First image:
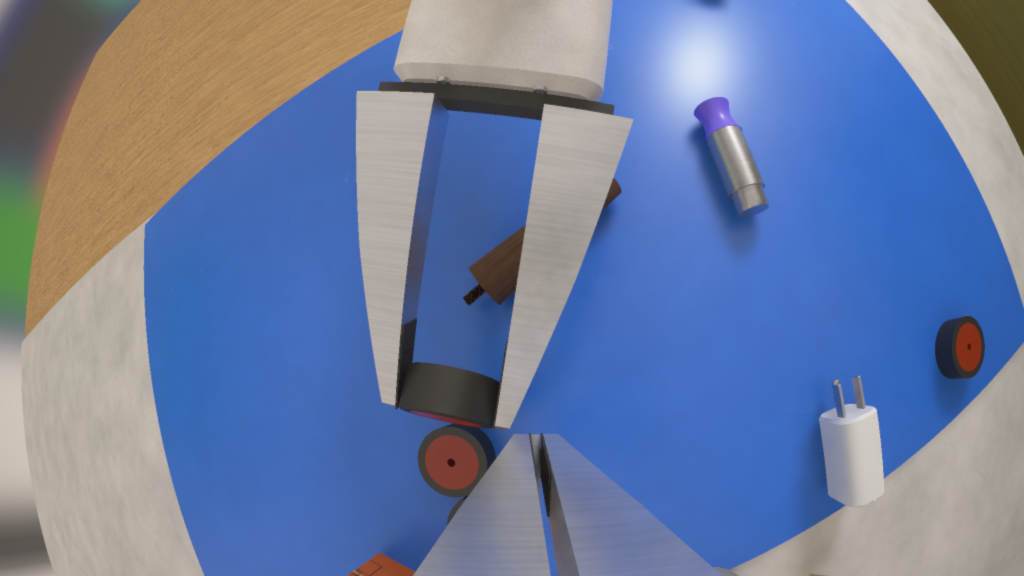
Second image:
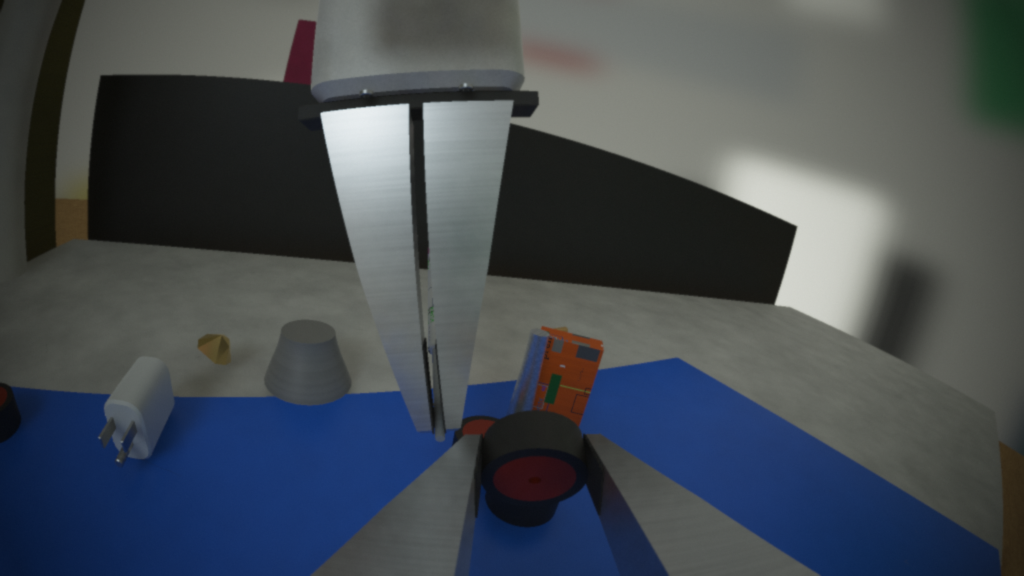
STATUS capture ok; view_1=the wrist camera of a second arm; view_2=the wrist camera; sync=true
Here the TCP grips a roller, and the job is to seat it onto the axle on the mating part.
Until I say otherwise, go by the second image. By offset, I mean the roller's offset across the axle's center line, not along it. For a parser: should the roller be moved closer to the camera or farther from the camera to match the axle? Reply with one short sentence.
It should be moved closer to the camera.

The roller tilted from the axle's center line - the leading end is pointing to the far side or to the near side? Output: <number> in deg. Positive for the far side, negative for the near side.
2.9

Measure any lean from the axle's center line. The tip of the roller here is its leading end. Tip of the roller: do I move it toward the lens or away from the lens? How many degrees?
Toward the lens, 2.9°

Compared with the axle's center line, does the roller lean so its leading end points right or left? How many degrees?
Right, 9.2 deg

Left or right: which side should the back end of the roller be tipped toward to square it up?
Right

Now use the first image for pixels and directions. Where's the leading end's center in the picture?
(445, 419)

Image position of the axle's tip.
(535, 434)

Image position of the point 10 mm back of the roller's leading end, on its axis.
(450, 394)

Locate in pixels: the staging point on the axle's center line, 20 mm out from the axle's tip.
(534, 382)

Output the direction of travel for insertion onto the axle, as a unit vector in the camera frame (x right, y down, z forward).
[0.00, 0.90, -0.43]

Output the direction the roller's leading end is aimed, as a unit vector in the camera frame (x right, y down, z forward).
[-0.17, 0.91, -0.39]

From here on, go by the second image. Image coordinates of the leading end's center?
(532, 442)

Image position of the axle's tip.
(440, 438)

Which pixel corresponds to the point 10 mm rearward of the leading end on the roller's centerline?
(533, 463)

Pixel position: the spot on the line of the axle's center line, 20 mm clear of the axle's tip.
(443, 484)

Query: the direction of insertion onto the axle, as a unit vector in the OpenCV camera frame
[-0.17, -0.52, 0.83]

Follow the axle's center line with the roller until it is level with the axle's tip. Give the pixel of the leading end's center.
(529, 431)

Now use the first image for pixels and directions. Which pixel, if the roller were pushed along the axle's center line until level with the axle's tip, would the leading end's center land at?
(444, 433)

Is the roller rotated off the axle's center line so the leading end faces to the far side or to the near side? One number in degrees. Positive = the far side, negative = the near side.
2.6

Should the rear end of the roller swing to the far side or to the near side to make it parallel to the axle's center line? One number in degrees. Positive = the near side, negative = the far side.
-2.6

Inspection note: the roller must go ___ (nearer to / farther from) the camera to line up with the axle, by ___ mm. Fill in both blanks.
Nearer to, 2 mm

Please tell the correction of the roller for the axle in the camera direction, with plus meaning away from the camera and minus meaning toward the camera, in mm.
-2 mm
